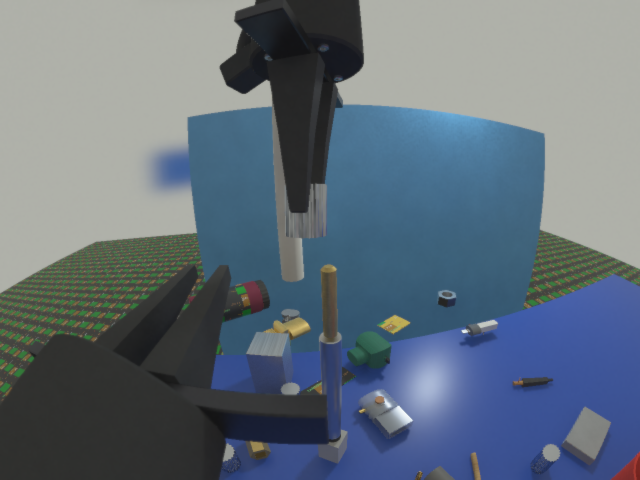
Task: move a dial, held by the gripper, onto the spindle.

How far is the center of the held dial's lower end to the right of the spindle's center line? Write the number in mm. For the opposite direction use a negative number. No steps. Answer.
-10.3
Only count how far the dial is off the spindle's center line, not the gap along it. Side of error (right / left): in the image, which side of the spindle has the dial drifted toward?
Left
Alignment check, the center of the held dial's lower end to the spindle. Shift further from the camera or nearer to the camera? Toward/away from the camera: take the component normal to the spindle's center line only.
Further
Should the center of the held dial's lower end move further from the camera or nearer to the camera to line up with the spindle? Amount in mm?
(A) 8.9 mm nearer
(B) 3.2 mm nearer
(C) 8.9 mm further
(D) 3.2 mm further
D
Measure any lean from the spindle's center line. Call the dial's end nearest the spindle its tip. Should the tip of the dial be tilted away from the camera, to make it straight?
Yes
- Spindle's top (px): (328, 266)
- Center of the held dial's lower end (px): (306, 235)
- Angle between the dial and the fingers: 0 degrees
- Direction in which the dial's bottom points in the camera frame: [0.01, 0.99, 0.16]
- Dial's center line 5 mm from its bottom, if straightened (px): (305, 224)
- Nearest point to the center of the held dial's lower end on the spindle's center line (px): (327, 232)
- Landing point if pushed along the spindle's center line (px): (308, 269)
